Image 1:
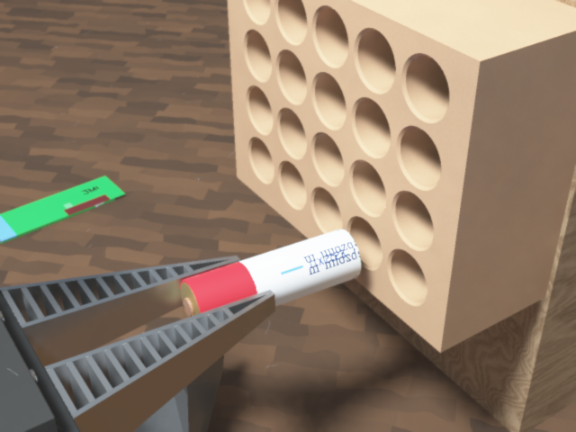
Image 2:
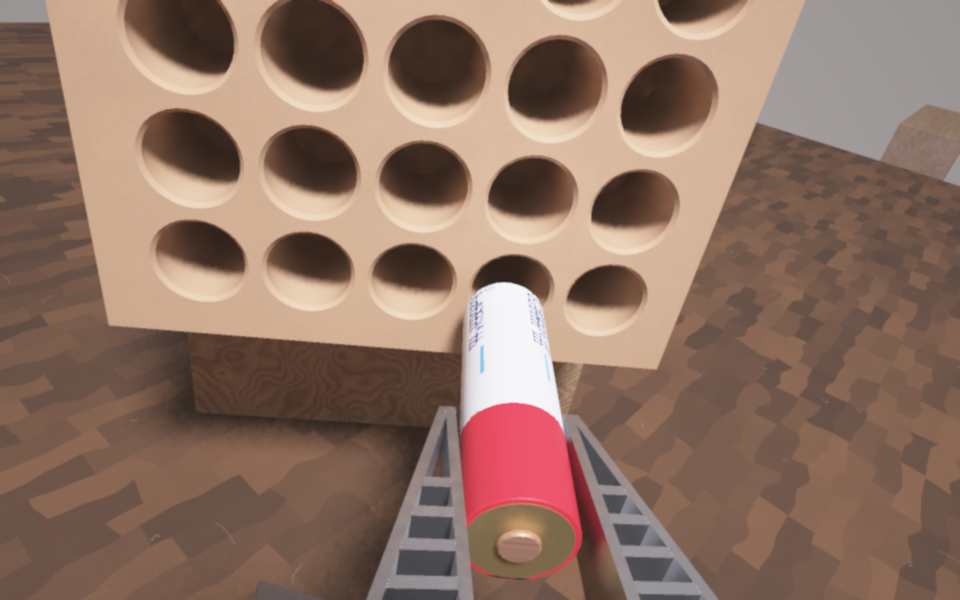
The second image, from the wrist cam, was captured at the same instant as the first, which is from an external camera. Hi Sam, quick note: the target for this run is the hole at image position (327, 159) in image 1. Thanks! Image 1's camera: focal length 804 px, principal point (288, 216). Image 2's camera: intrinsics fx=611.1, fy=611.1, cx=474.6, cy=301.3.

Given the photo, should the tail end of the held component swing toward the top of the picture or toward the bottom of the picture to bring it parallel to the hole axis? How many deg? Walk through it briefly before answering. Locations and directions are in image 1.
Tip at (347, 253)
50 mm back along its center line: (238, 290)
If it were straight, that would be at (243, 298)
The difference has a component of 8.5 px toward the top of the picture
At about 2.6 px/mm, that's 8.5 / 2.6 = 3.3 mm
Its tail end leans asin(3.3 / 50) = 4° that way, so its tip points toward the bottom of the picture
So: 4° down

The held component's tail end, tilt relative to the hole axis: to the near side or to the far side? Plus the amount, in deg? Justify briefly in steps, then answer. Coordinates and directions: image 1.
If it were straight, the held component would be seen about 60° from end-on
It's seen about 63° from end-on
Its tail end leans 63 - 60 = 3° to the far side, so its tip points to the near side
So: 3° to the far side

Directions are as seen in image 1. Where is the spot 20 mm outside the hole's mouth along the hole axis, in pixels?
(286, 173)

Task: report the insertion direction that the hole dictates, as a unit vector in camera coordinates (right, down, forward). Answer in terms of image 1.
[0.83, -0.32, 0.45]

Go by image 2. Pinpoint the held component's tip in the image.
(503, 316)

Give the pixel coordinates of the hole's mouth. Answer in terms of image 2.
(423, 188)

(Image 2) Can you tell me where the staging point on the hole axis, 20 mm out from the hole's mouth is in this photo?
(424, 224)

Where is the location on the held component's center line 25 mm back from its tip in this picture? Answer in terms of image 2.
(507, 375)

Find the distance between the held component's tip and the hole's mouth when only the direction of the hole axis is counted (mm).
6.5

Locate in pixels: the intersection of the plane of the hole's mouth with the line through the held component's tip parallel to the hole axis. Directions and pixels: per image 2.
(500, 303)

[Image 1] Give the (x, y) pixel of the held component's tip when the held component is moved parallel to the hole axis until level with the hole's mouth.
(360, 248)
